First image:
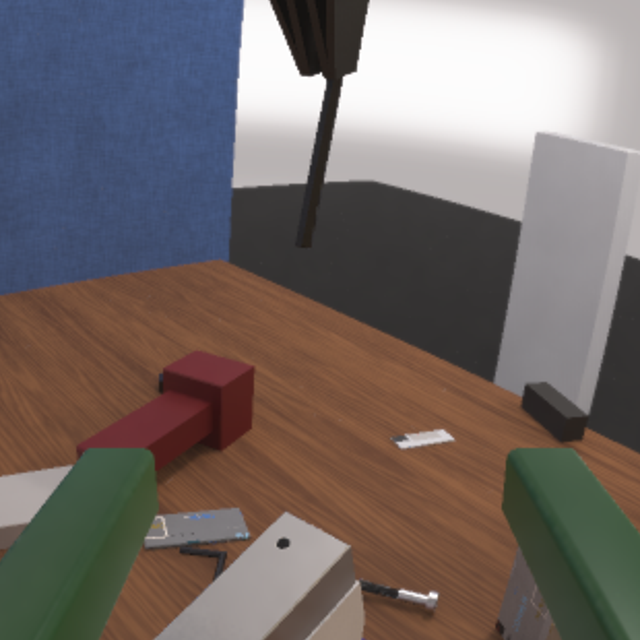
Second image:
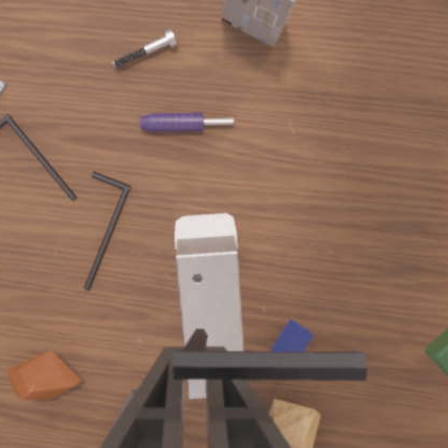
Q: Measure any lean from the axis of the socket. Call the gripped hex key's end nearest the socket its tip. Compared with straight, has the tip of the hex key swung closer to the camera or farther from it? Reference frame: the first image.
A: closer

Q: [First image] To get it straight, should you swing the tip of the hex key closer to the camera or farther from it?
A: farther

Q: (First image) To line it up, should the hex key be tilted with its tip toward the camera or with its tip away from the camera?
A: Tilt it 20° with its tip away from the camera.

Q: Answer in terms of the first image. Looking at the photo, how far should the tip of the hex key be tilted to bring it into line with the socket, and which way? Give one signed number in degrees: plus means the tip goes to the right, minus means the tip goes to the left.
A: 20°

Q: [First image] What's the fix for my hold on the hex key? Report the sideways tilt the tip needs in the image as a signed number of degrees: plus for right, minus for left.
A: 20°

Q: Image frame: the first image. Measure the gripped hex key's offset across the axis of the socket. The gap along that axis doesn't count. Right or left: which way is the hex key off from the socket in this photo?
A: It's off to the right.

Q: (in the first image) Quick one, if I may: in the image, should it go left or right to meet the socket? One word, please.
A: left

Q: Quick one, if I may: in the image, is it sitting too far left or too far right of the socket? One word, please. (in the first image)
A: right

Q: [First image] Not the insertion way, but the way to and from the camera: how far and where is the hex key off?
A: 15 mm too far from the camera
